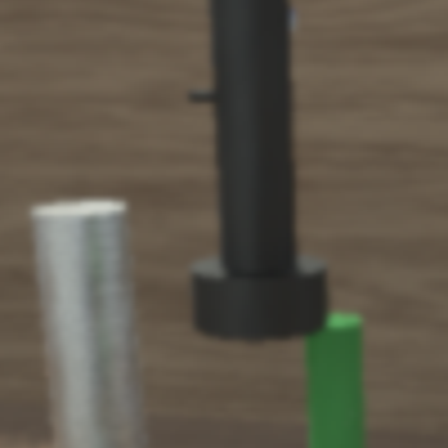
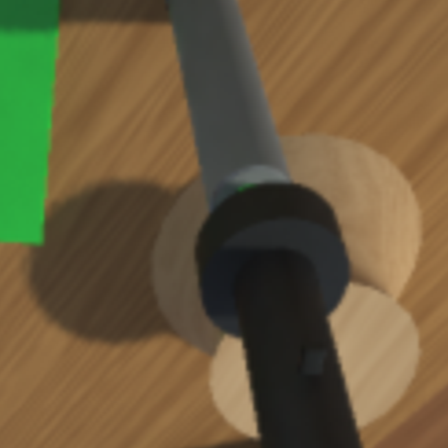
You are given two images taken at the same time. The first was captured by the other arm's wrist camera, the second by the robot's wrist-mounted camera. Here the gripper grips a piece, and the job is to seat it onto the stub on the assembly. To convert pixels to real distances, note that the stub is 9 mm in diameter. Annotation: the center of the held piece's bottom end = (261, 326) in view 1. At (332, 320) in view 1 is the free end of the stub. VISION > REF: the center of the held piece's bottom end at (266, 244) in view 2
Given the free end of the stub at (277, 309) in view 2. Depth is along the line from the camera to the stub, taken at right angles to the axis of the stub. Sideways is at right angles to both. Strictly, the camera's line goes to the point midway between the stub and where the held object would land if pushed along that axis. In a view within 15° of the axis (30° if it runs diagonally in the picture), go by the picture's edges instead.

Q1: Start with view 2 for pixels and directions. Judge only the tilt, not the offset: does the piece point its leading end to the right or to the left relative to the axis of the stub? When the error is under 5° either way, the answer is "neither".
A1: neither
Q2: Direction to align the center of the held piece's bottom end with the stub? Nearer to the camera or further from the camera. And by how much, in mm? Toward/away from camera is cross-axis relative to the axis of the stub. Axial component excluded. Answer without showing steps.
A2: 12.2 mm further
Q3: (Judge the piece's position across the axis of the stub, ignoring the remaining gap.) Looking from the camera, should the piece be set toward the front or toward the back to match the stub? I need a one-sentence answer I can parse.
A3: It should be set toward the back.
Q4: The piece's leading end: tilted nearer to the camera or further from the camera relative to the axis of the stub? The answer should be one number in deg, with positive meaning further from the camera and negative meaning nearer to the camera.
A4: -1
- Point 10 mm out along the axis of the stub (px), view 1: (329, 256)
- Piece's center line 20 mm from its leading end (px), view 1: (256, 193)
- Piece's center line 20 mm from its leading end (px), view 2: (285, 332)
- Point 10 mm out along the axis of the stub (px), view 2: (287, 350)
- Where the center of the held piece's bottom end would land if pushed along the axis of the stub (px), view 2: (265, 242)
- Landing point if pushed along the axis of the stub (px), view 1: (261, 331)
